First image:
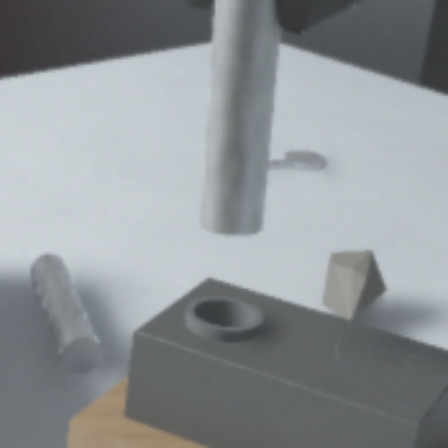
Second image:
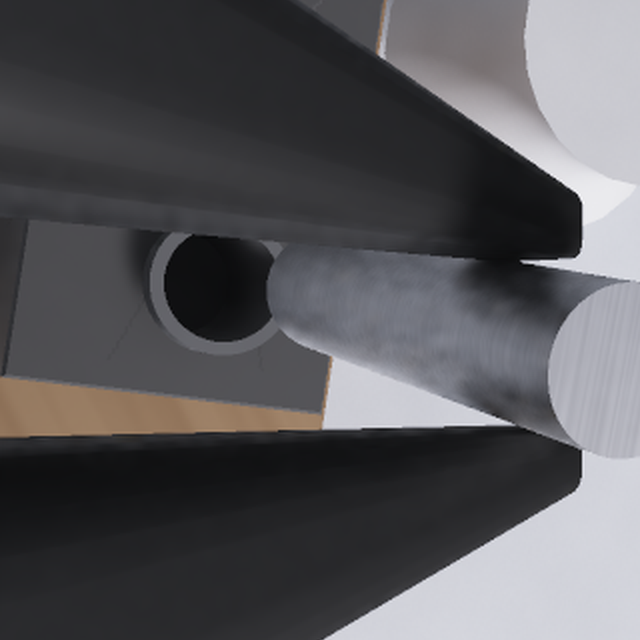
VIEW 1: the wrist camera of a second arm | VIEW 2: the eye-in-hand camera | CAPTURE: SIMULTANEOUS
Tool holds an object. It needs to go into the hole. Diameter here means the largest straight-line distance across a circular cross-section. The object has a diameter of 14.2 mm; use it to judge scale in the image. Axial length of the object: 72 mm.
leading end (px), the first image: (231, 225)
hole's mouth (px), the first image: (224, 313)
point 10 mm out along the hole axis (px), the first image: (229, 274)
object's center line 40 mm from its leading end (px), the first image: (245, 45)
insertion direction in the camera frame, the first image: [-0.08, 0.88, 0.47]
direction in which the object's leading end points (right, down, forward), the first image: [-0.03, 0.92, 0.40]
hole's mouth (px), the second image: (224, 284)
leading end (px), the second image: (327, 290)
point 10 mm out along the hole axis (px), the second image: (250, 286)
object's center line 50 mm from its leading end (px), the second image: (511, 339)
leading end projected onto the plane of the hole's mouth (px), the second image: (258, 286)
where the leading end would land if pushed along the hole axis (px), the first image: (218, 320)

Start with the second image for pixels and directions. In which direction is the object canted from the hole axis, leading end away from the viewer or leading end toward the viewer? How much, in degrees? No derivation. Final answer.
away, 3°

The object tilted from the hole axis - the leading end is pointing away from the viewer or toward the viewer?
away

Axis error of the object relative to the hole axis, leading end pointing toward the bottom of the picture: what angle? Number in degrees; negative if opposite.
-4

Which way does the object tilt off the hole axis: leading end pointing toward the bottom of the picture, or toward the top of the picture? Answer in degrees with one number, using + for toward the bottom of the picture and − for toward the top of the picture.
-4

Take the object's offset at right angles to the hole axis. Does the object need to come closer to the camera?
Yes.

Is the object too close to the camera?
No.

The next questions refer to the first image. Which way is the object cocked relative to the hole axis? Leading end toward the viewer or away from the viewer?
toward

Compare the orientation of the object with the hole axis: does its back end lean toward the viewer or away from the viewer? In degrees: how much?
away, 4°
